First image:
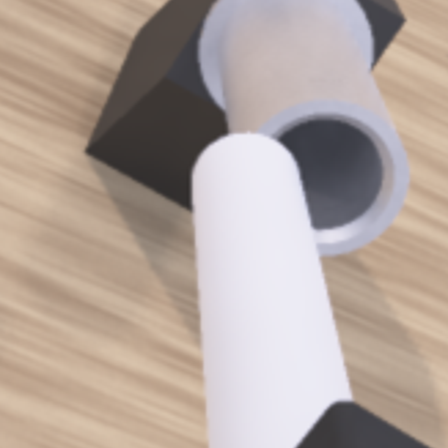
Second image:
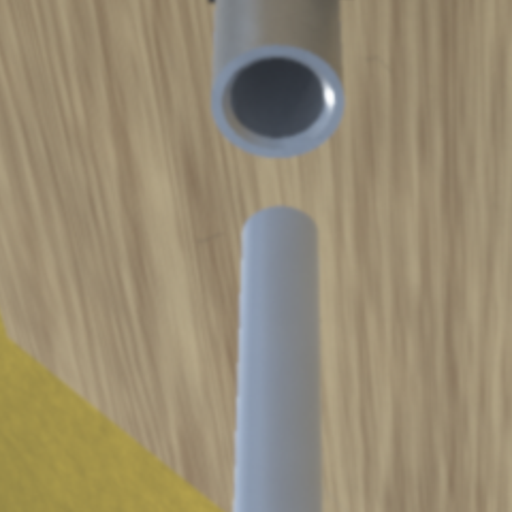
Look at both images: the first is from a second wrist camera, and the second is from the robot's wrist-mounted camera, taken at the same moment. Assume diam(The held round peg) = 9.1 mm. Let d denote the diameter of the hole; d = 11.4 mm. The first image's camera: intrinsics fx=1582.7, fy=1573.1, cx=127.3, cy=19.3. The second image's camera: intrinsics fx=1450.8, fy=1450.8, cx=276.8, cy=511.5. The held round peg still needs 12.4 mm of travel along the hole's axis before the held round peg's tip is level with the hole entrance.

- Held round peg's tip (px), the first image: [245, 183]
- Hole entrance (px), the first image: [323, 179]
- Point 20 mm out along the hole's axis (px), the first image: [352, 277]
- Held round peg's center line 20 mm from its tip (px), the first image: [261, 289]
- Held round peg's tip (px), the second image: [280, 235]
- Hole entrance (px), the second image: [277, 103]
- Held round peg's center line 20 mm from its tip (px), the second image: [279, 359]
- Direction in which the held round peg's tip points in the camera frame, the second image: [0.01, -0.79, 0.61]
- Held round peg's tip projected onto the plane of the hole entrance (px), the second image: [280, 169]
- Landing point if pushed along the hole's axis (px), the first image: [236, 129]
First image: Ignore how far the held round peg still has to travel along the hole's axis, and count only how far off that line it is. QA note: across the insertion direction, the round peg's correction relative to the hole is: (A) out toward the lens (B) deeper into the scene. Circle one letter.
B
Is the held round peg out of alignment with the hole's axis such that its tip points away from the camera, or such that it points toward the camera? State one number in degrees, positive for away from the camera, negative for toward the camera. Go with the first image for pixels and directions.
+1
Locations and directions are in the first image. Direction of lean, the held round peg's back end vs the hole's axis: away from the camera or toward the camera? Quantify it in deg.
Toward, 1°
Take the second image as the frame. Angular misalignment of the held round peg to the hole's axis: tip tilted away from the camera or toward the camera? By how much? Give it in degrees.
Toward, 1°
